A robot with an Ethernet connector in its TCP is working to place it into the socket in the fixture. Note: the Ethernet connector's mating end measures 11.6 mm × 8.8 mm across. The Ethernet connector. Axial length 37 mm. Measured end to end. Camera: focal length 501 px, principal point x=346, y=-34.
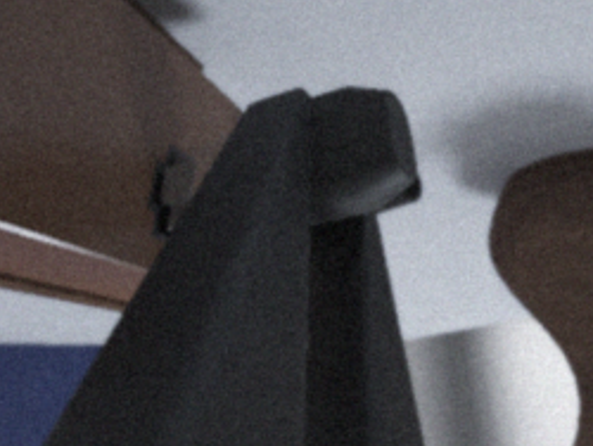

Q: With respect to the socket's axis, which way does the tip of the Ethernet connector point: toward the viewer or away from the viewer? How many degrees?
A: 7° away
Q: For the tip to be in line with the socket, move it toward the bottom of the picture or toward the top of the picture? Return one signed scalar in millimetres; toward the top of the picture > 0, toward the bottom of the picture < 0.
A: 0
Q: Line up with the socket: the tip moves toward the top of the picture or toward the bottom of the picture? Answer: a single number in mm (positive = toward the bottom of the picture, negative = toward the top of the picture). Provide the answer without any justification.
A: 0
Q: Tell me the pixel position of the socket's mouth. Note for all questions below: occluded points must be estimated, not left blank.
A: x=175, y=195
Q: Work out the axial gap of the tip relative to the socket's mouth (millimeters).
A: 2
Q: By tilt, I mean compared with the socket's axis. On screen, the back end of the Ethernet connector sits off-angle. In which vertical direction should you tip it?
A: Down
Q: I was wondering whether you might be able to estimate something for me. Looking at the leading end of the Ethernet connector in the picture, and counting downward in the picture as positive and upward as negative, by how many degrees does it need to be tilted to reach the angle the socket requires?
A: -5°
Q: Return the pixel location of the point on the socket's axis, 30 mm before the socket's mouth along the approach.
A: x=356, y=169
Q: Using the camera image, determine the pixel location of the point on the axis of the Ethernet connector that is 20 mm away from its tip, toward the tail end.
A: x=296, y=162
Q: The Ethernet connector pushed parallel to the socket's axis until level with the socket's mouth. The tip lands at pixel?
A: x=175, y=194
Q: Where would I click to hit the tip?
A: x=186, y=193
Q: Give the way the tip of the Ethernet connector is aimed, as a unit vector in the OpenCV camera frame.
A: [-0.90, 0.35, 0.27]
